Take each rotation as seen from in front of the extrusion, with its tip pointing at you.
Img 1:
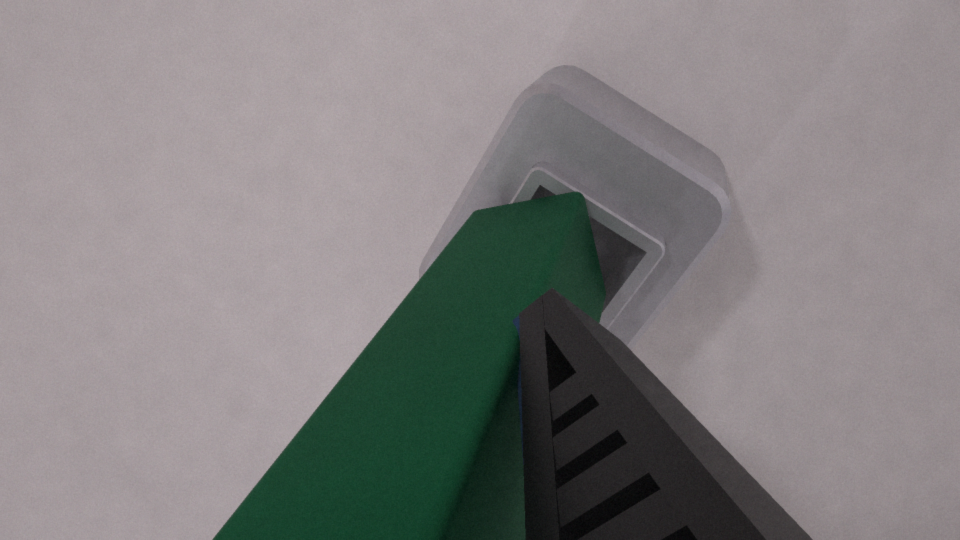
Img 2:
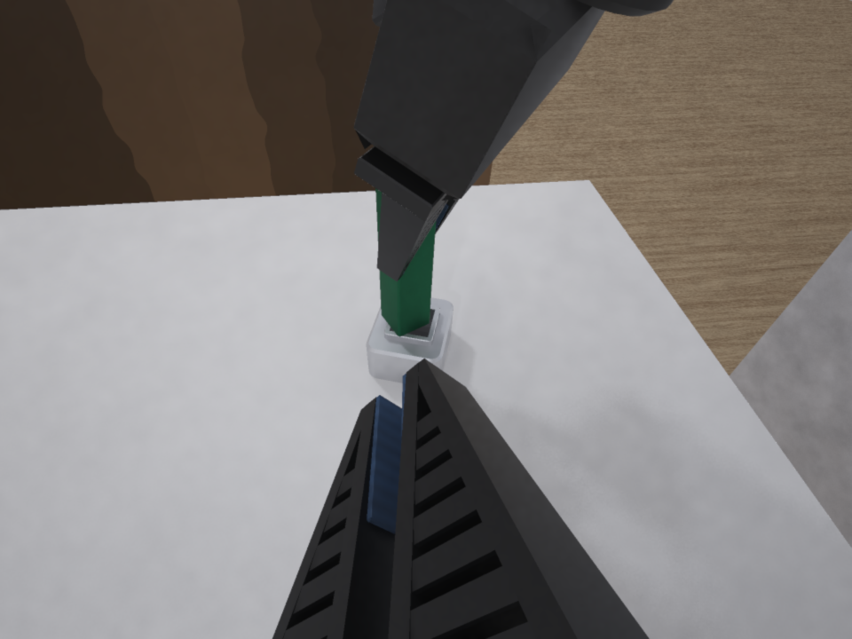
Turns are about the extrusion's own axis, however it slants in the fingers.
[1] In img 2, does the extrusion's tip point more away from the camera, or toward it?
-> away
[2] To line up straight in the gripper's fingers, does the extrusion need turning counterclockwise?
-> no
